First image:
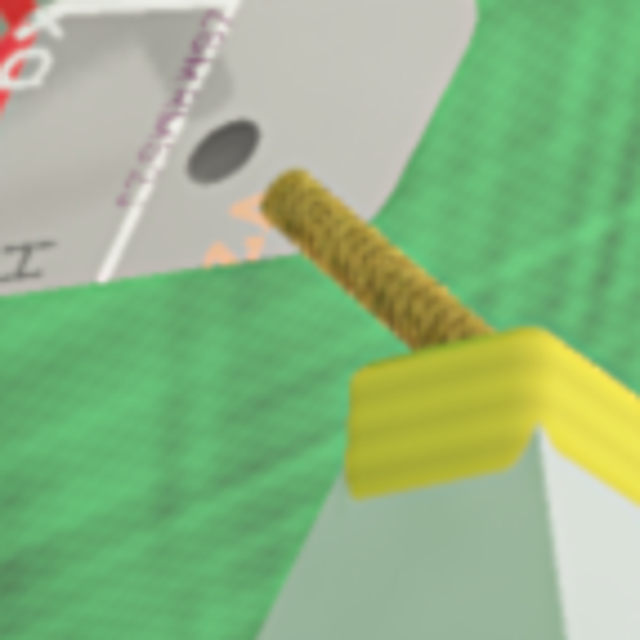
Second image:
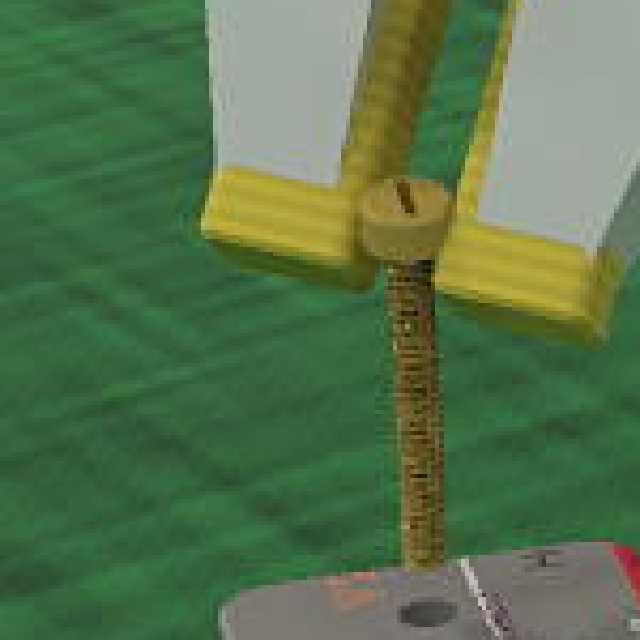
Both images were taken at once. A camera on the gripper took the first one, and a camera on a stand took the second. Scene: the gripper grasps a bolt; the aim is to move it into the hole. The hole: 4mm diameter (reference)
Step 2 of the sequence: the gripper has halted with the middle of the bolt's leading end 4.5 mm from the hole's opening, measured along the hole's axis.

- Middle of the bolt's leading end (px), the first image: (284, 193)
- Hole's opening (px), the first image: (223, 152)
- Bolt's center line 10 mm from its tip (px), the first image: (420, 312)
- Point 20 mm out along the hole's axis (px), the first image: (459, 465)
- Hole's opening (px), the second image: (428, 613)
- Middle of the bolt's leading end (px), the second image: (426, 560)
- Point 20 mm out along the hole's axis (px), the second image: (407, 329)
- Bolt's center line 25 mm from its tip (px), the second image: (407, 231)
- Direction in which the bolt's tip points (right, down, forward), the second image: [-0.01, 0.78, 0.62]
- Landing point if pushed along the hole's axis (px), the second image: (431, 622)
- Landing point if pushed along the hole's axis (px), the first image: (235, 130)

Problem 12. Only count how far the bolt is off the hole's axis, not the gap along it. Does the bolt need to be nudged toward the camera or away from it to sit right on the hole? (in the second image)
Away from it

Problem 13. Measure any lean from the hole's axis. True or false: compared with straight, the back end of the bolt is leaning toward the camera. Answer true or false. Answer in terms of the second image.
true

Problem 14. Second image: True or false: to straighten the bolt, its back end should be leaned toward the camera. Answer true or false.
false

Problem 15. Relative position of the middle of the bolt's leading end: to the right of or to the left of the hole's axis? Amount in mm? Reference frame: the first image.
Right, 1.0 mm

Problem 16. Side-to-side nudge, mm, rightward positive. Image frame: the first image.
-1.0 mm

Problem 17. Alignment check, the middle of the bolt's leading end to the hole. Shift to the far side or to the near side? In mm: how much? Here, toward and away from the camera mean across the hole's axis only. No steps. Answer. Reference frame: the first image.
Far side, 0.8 mm

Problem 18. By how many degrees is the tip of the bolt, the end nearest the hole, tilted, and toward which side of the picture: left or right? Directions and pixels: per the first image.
9° to the left

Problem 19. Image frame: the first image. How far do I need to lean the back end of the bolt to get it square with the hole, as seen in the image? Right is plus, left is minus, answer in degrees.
-9°
